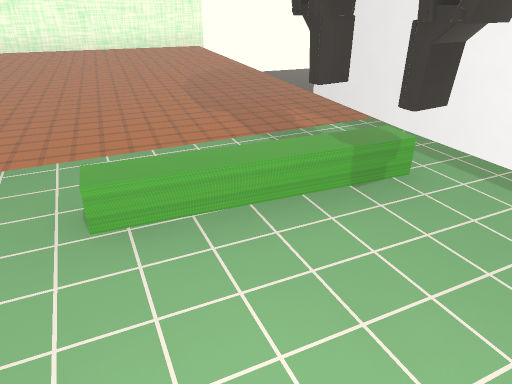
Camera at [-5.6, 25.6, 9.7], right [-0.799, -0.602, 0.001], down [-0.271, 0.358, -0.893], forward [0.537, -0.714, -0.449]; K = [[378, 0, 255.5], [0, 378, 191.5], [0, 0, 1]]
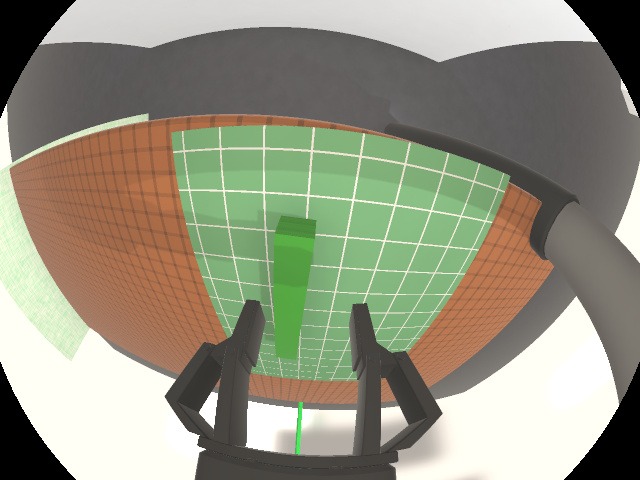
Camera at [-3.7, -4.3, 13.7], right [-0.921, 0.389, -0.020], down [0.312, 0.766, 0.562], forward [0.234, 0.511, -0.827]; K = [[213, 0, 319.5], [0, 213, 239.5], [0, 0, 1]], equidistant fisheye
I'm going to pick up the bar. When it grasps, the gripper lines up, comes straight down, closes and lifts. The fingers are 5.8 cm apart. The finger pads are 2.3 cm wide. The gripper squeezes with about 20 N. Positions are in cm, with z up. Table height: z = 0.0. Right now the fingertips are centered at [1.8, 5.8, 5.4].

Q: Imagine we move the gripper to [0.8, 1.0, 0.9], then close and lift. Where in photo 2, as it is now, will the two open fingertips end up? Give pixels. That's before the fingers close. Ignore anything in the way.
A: [253, 215] and [336, 215]

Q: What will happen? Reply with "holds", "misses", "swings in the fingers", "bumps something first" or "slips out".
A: holds

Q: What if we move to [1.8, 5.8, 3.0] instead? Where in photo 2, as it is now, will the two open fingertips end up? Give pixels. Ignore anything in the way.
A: [269, 285] and [347, 287]

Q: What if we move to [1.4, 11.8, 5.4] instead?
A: [306, 349] and [374, 349]

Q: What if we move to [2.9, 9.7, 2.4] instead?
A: [283, 311] and [348, 312]

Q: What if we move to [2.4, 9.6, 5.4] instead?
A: [282, 339] and [356, 341]
